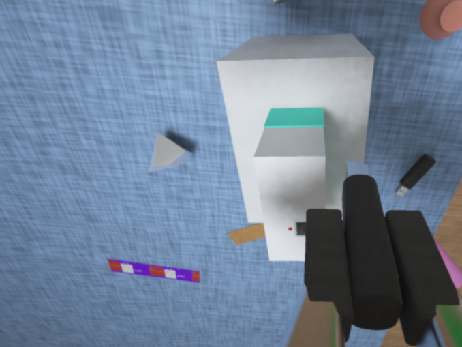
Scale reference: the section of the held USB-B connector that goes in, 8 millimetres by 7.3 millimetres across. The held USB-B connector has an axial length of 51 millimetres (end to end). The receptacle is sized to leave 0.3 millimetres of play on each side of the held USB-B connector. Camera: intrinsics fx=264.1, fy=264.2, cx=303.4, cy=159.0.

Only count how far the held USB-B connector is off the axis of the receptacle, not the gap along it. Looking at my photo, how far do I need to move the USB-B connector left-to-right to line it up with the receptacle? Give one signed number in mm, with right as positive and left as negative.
-22.2 mm
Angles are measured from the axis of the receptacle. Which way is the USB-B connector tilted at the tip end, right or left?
Right
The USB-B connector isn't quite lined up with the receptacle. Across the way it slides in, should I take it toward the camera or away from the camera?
away
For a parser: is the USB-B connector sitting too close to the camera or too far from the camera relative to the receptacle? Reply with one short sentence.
It is too close to the camera.
